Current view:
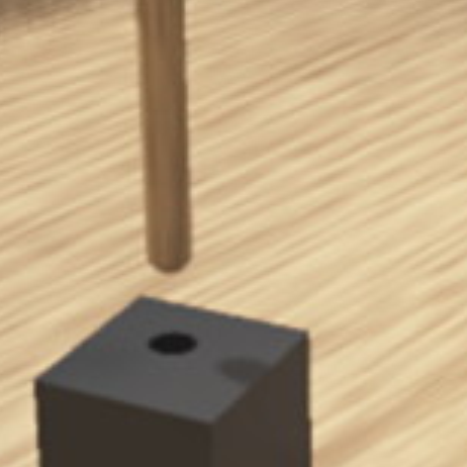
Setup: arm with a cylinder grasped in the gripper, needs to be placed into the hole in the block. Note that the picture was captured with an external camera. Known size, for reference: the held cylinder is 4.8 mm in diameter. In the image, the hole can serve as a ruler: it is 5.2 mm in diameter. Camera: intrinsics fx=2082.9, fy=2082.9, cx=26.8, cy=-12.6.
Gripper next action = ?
It's lined up and straight, so slide it straight in.
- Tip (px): [170, 271]
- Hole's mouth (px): [172, 343]
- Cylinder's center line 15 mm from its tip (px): [164, 133]
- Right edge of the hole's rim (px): [198, 343]
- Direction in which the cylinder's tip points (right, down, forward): [0.06, 0.96, 0.29]
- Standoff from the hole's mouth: 8.1 mm
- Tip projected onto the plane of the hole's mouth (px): [172, 344]
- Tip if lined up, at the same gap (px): [170, 271]
